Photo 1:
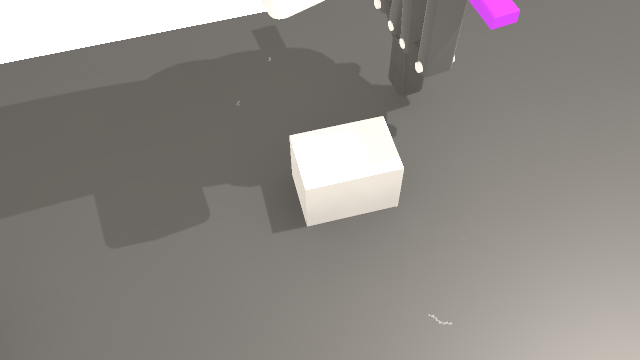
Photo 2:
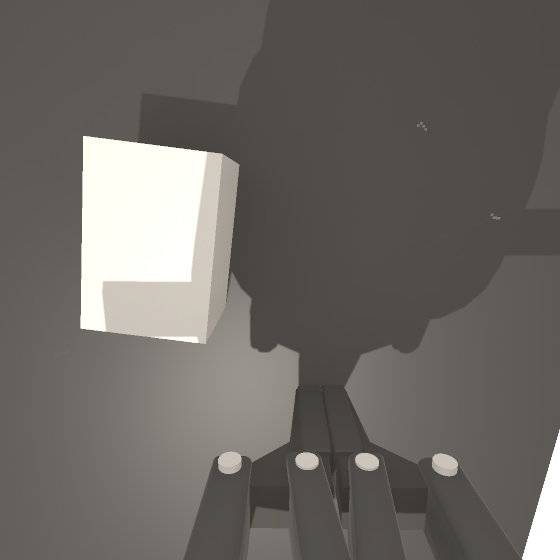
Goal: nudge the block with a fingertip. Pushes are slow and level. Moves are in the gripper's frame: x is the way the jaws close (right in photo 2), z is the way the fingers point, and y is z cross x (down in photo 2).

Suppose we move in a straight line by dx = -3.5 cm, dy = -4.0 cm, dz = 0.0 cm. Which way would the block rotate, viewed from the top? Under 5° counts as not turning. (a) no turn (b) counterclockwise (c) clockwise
c

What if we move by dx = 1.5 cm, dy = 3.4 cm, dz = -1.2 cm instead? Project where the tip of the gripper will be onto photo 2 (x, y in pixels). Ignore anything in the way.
(375, 541)

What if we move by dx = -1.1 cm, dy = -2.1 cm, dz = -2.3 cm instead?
(282, 370)
